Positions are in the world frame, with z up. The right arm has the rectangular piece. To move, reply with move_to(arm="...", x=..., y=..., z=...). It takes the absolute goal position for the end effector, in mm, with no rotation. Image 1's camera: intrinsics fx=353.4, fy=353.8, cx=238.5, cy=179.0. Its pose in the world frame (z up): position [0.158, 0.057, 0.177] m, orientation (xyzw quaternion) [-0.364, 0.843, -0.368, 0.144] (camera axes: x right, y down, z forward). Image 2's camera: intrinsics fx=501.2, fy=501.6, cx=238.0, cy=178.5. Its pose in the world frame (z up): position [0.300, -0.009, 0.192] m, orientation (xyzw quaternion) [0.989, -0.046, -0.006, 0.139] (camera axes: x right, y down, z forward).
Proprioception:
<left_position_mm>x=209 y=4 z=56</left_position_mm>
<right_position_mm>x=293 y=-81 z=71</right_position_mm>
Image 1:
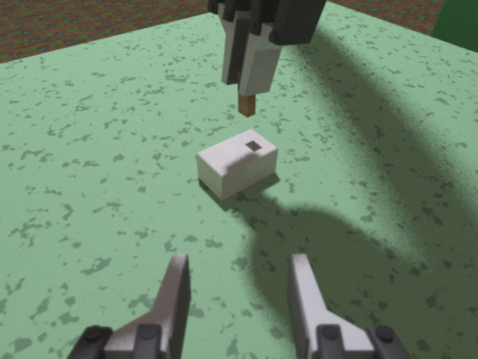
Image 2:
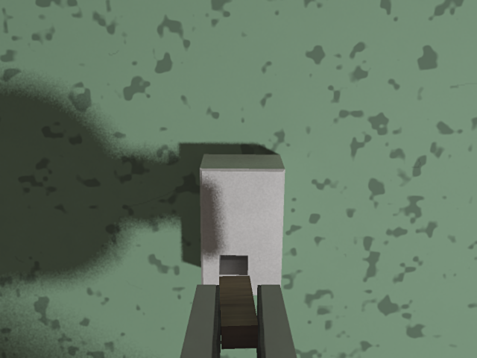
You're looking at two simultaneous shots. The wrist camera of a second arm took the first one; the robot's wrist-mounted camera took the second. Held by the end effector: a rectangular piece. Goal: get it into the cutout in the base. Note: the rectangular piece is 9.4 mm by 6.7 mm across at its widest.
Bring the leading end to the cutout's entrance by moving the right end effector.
move_to(arm="right", x=292, y=-88, z=41)
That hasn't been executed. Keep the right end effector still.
move_to(arm="right", x=293, y=-81, z=71)
